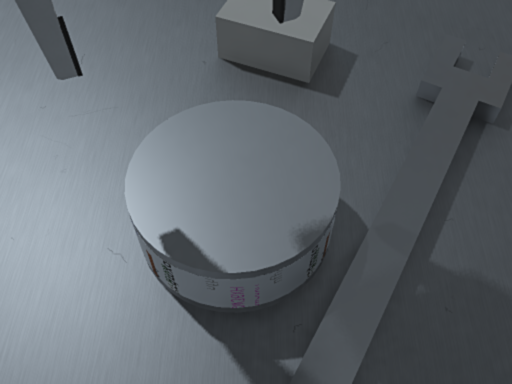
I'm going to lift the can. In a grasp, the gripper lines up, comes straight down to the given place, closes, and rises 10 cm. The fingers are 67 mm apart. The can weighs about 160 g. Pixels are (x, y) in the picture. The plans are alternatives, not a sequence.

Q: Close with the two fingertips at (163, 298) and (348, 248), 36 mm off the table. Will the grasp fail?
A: Yes

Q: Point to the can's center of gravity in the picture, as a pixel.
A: (234, 201)

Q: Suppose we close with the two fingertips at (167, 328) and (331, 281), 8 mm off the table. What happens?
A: A finger hits the wrench on the way in.
